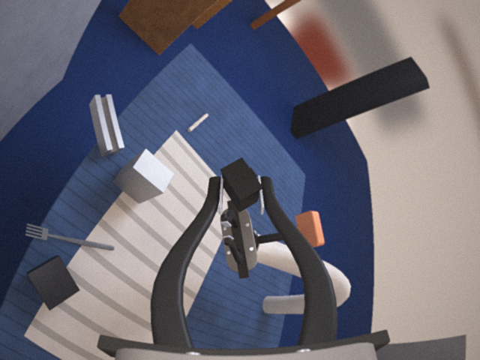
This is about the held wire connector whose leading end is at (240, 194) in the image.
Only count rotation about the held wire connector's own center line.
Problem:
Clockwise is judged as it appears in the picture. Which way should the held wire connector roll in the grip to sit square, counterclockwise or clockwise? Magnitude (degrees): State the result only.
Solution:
32° clockwise
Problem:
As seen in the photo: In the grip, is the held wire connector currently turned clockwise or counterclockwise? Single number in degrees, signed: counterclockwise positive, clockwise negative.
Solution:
32
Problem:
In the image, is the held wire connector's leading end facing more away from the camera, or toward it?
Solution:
Away
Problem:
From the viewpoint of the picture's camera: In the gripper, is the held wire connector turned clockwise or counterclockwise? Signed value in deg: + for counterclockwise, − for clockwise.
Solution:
32
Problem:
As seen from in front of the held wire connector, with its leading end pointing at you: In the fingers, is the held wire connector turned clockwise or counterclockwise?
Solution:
Clockwise
